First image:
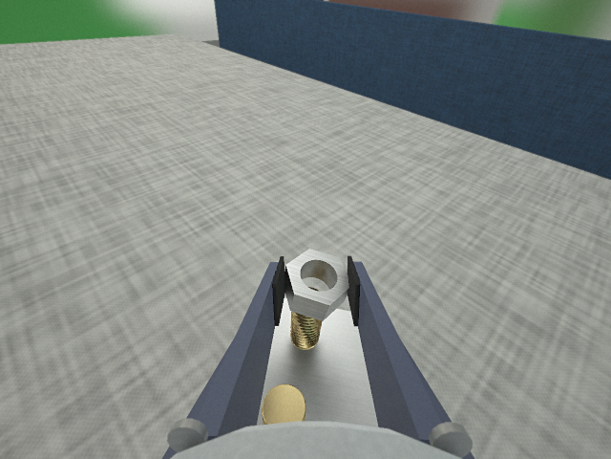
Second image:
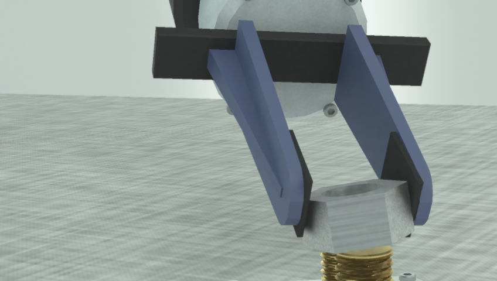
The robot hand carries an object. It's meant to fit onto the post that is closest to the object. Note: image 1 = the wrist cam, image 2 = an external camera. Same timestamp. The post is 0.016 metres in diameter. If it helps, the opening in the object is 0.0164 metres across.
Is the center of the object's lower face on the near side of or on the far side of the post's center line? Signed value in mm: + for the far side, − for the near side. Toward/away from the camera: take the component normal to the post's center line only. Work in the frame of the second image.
-2.7

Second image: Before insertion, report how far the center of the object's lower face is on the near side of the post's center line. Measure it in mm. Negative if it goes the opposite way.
+2.7

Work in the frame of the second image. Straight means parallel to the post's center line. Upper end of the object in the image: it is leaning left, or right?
left

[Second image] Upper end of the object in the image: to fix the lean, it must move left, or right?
right

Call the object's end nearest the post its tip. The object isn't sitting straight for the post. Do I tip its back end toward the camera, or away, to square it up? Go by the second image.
Toward

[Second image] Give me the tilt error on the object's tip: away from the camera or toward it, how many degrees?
Toward the camera, 2°

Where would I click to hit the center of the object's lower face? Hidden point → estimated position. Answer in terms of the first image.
(313, 292)

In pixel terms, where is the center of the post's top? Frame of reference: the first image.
(308, 299)

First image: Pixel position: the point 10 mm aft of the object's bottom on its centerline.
(317, 279)

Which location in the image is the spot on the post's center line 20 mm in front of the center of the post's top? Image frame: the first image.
(311, 271)

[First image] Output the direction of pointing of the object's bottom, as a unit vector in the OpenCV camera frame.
[-0.17, 0.69, 0.70]

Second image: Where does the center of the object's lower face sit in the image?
(359, 240)

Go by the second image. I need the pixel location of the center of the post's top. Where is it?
(363, 248)

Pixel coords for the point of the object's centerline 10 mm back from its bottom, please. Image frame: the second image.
(353, 203)

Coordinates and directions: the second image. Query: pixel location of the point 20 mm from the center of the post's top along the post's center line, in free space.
(361, 174)

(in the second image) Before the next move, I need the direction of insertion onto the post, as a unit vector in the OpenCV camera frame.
[0.04, 0.99, 0.14]

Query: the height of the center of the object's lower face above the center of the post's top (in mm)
2.9 mm

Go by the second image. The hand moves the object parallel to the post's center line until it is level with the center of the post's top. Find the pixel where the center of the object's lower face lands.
(359, 250)

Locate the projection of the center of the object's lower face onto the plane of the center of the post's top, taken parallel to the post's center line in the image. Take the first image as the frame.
(312, 295)
